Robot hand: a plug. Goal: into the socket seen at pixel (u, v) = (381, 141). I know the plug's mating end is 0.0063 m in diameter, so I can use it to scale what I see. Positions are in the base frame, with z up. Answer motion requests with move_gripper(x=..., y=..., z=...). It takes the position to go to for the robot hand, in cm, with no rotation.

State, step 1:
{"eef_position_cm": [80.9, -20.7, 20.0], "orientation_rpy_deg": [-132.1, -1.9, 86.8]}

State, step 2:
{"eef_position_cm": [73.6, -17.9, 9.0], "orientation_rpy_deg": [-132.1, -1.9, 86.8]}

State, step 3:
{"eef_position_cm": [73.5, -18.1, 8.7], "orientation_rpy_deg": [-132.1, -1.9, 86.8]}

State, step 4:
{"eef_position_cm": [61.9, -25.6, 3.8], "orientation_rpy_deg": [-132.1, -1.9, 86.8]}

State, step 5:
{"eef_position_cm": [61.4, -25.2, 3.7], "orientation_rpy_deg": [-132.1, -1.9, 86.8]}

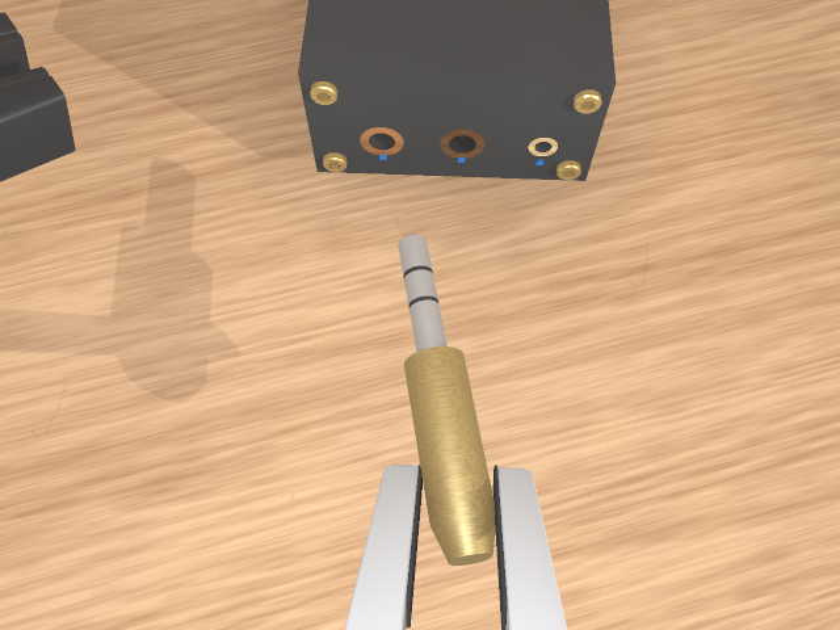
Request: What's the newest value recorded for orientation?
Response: [-132.1, -1.9, 86.8]

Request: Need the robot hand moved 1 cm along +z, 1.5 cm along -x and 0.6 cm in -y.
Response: move_gripper(x=59.9, y=-25.8, z=4.7)
